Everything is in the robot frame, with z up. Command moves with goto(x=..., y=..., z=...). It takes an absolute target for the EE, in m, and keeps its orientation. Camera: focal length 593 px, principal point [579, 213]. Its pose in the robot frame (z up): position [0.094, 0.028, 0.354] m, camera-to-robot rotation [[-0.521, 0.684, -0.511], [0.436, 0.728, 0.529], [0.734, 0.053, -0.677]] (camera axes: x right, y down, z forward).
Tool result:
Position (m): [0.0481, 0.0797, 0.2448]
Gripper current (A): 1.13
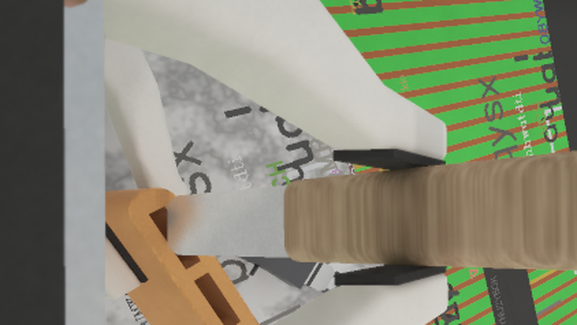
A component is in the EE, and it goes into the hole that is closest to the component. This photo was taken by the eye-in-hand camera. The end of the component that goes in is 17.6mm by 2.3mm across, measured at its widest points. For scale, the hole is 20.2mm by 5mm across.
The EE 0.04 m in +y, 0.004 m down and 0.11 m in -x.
goto(x=-0.0619, y=0.1197, z=0.2408)
